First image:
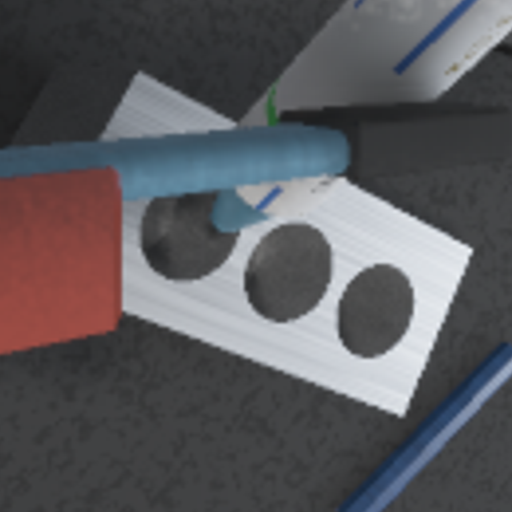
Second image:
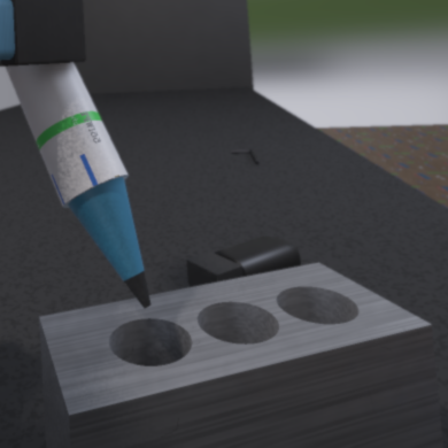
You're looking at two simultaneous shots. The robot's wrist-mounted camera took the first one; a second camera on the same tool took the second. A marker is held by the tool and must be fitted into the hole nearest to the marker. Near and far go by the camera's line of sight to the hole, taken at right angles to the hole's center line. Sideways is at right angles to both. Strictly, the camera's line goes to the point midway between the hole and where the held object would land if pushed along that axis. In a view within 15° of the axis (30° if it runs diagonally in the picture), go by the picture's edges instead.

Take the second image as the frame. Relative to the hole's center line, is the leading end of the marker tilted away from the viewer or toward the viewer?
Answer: Toward

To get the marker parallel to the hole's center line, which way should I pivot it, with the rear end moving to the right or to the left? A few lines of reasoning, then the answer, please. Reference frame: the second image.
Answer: Leading end at (147, 306)
50 mm back along its center line: (57, 106)
If it were straight, that would be at (133, 75)
The difference has a component of 82.6 px to the left
At about 4.14 px/mm, that's 82.6 / 4.14 = 20.0 mm
Its rear end leans asin(20.0 / 50) = 24° that way, so its leading end points to the right
=> Right

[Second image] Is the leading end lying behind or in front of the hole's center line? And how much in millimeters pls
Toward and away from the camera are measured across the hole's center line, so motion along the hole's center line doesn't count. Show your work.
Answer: The second image: leading end at (147, 306), hole at (150, 340)
The first image: leading end at (210, 234), hole at (192, 227)
Let g be the gap along the axis, d the offset away from the second image's camera, and s the offset to the right in the second image
s ≈ -0.1 mm
In the second image it looks 6.2 mm out along the axis: 0.87 g + 0.49 d = 6.2
In the first image it looks 0.0 mm across the axis (down is positive): -0.91 d + 0.41 s = 0.0
Solving: g = 7.2 mm, d = 0.0 mm
=> 0.0 mm
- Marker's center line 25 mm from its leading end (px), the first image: (275, 168)
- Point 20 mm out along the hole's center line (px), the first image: (249, 246)
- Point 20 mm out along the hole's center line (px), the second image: (144, 245)
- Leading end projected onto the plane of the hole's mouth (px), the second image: (149, 340)
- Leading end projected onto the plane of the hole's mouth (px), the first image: (191, 228)
